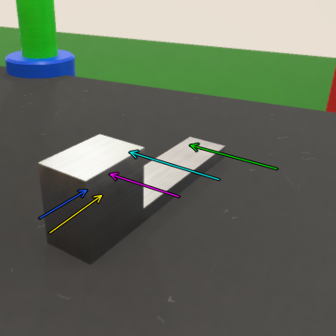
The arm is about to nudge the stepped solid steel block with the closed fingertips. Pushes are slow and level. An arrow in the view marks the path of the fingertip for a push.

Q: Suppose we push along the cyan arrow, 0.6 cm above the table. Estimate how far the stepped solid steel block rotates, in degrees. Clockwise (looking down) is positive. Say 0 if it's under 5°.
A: -38
